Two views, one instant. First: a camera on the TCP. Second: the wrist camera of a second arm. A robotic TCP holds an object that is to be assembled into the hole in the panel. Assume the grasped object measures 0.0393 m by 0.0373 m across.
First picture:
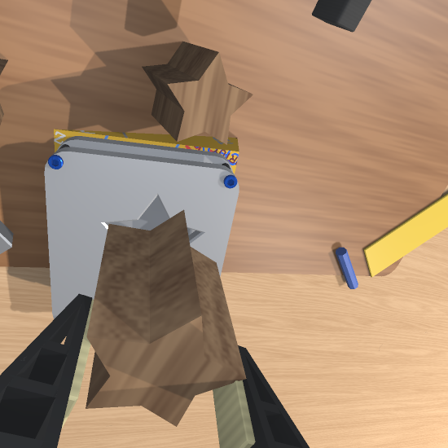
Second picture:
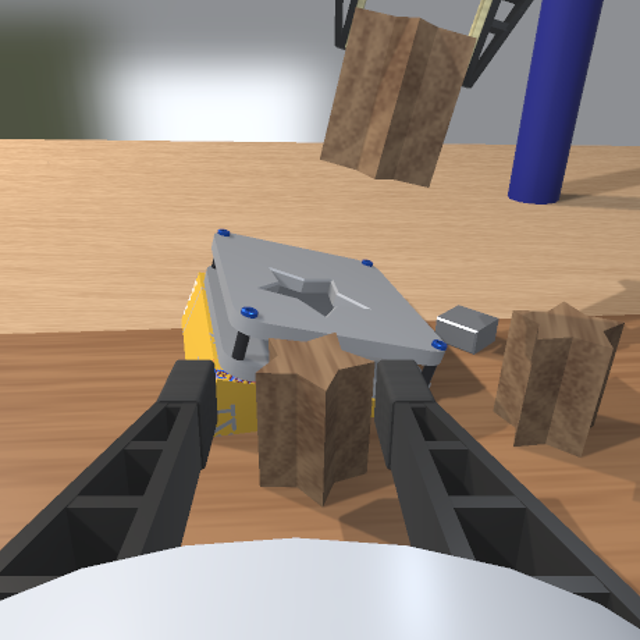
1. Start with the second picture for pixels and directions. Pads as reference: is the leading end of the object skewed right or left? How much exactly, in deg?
Right, 2 deg
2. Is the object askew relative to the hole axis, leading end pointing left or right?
Right
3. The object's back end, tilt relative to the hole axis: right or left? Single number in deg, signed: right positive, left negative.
-2
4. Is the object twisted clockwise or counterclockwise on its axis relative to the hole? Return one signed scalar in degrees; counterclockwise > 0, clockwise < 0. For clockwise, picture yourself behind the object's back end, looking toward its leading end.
-19
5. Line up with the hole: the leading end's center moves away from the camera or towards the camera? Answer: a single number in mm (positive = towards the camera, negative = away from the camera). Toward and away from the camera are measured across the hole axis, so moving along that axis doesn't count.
-28.8
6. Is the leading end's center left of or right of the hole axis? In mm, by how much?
Right, 9.5 mm
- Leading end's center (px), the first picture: [157, 258]
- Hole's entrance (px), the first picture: [152, 241]
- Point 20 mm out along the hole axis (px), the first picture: [151, 264]
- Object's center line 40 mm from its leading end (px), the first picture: [159, 353]
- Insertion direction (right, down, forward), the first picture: [-0.06, -0.49, 0.87]
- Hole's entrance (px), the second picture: [311, 291]
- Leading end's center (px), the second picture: [374, 171]
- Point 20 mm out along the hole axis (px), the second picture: [324, 248]
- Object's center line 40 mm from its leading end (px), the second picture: [408, 48]
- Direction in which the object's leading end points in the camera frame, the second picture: [-0.23, 0.88, 0.43]
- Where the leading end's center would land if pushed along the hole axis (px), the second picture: [326, 320]
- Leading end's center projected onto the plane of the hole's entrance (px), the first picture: [160, 188]
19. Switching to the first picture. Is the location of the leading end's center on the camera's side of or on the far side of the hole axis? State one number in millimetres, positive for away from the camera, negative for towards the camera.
-30.3
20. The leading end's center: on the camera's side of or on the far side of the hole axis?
Camera's side
